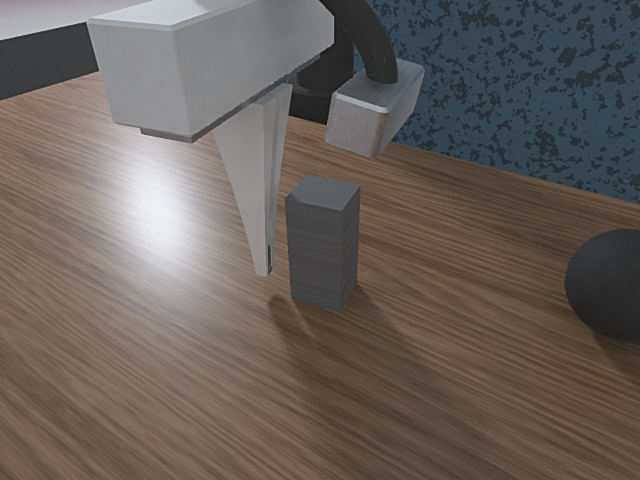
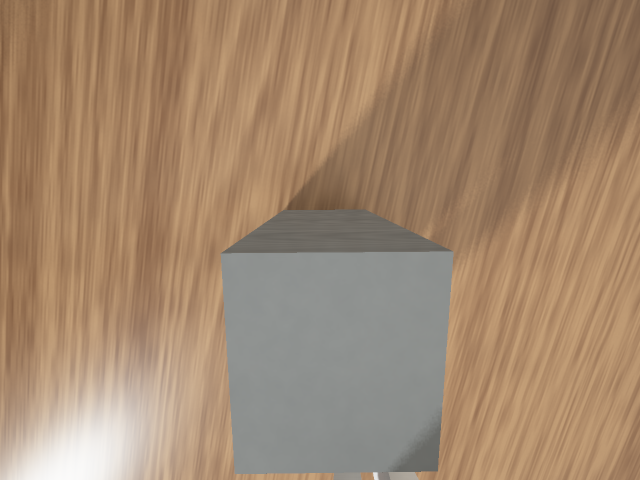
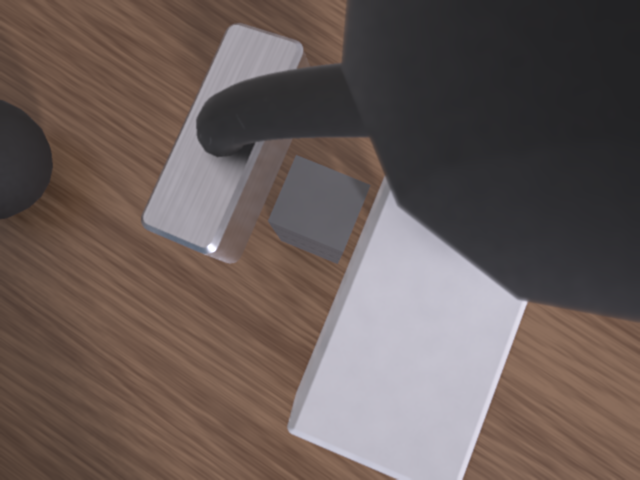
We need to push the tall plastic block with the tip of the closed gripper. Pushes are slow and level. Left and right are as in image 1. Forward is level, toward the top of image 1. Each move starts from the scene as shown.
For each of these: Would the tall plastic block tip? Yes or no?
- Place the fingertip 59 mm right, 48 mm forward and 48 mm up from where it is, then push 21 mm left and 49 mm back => Yes
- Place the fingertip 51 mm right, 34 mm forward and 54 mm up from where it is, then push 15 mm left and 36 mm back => Yes
